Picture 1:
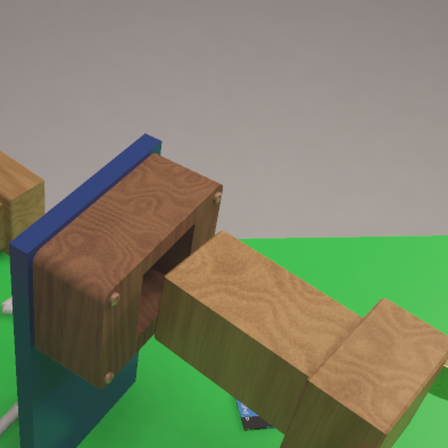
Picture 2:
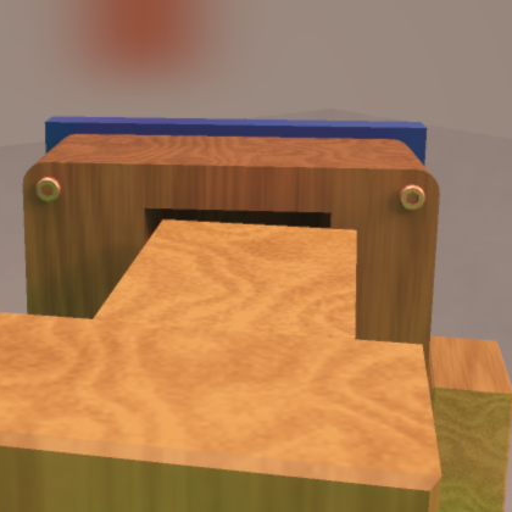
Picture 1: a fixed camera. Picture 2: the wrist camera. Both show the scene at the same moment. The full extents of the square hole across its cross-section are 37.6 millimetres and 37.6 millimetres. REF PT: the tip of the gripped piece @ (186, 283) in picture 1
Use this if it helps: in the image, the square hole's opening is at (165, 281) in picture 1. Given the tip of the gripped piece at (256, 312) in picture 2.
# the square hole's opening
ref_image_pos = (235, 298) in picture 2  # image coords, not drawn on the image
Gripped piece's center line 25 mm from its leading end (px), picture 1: (235, 317)
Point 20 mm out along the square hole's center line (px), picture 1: (207, 303)
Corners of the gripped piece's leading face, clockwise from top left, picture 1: (164, 276), (218, 232), (205, 289), (154, 333)
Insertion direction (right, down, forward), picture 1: [-0.80, -0.43, 0.42]
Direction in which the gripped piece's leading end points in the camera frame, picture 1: [-0.73, -0.50, 0.45]
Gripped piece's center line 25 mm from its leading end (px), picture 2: (241, 368)
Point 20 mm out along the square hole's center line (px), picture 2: (232, 335)
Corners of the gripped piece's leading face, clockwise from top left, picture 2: (170, 224), (350, 234), (342, 400), (171, 385)
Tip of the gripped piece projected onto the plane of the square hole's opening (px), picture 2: (256, 300)
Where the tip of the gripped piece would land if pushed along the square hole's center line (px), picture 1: (171, 275)
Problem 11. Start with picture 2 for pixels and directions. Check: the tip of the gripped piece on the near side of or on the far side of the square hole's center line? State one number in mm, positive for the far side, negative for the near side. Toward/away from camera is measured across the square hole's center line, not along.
0.1
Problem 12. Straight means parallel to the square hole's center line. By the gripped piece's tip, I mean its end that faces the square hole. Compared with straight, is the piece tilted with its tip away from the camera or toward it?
It's tilted with its tip toward the camera.
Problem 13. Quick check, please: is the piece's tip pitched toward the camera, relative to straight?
Yes
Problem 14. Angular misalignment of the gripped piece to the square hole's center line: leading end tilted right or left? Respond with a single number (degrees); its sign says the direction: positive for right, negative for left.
6
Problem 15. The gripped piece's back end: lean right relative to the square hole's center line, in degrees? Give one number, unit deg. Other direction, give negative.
-6
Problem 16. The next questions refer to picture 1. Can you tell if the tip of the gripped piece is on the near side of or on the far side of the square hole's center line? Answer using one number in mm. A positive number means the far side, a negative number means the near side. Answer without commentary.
3.0
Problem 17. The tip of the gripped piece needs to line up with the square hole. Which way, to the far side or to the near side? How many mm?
3.0 mm to the near side
